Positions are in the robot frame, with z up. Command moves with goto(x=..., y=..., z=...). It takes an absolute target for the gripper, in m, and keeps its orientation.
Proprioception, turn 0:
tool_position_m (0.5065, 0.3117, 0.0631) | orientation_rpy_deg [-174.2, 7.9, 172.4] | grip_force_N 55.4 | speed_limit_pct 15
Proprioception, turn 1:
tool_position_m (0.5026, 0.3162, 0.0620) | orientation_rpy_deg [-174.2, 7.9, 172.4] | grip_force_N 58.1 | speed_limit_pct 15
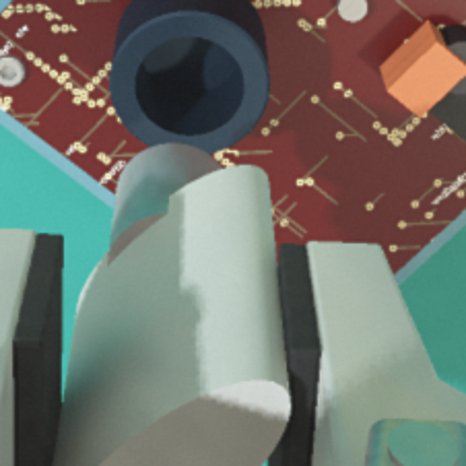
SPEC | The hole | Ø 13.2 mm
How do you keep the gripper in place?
goto(x=0.5026, y=0.3162, z=0.0620)
